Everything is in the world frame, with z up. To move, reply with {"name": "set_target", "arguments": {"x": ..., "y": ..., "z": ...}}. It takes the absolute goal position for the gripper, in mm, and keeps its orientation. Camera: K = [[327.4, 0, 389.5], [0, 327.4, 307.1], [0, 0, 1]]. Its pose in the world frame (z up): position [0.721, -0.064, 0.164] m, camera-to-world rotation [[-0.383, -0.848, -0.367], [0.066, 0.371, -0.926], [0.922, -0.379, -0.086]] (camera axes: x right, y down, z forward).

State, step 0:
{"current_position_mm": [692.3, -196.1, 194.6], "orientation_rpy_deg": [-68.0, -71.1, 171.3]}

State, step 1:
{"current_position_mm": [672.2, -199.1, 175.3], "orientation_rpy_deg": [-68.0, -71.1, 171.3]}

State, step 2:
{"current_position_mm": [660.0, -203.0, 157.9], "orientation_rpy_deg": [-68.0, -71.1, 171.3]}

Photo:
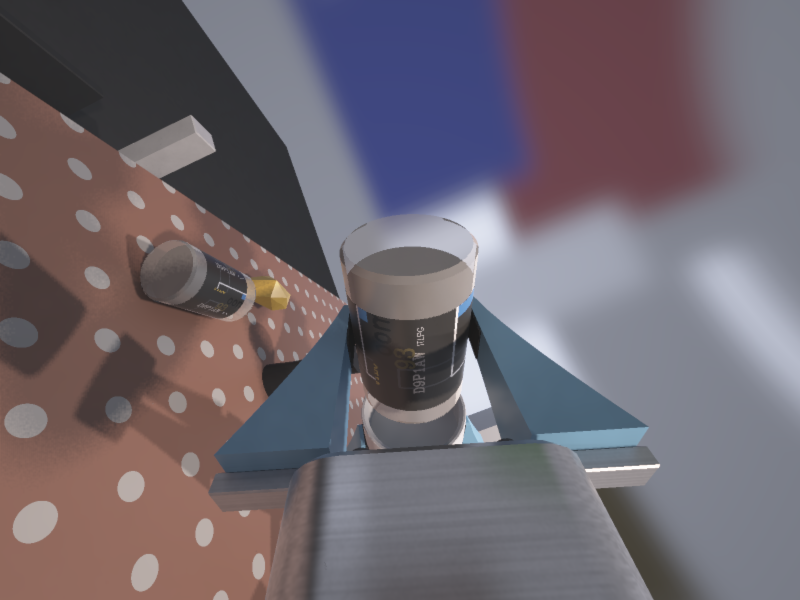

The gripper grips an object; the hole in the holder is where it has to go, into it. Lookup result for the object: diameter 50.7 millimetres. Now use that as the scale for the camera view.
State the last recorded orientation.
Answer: [-68.0, -71.1, 171.3]
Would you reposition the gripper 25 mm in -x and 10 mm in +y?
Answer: {"name": "set_target", "arguments": {"x": 635.0, "y": -193.0, "z": 157.9}}
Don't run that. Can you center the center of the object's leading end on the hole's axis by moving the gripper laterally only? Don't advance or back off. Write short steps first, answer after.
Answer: Now at [660.0, -203.0, 157.9]
Move by [-0.1, 0.0, 0.3]
x: 660.0 - 0.1 = 659.9
y: -203.0 + 0.0 = -203.0
z: 157.9 + 0.3 = 158.2
=> {"name": "set_target", "arguments": {"x": 659.9, "y": -203.0, "z": 158.2}}
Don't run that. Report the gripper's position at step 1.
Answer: [672.2, -199.1, 175.3]
